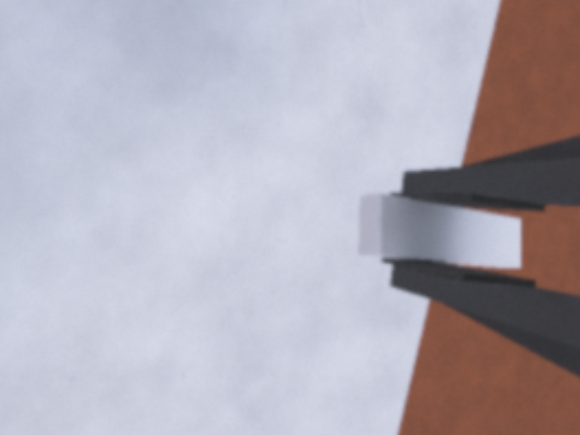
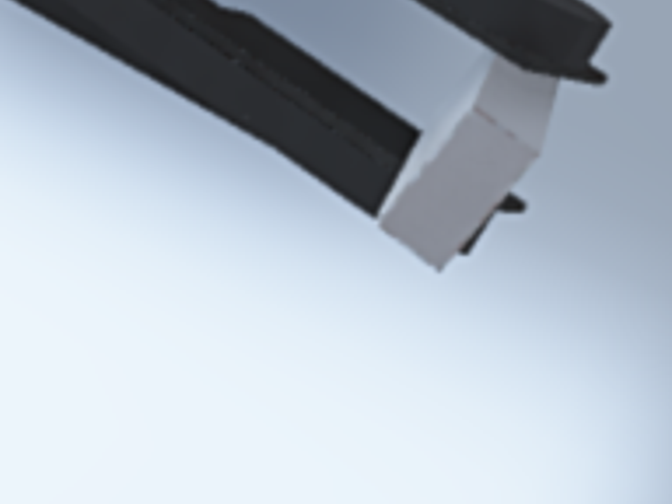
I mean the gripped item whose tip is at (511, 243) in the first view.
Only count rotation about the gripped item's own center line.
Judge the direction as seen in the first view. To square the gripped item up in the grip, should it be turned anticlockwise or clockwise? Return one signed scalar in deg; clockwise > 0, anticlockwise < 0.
7
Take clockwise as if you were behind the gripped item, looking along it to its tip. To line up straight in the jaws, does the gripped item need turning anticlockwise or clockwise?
clockwise
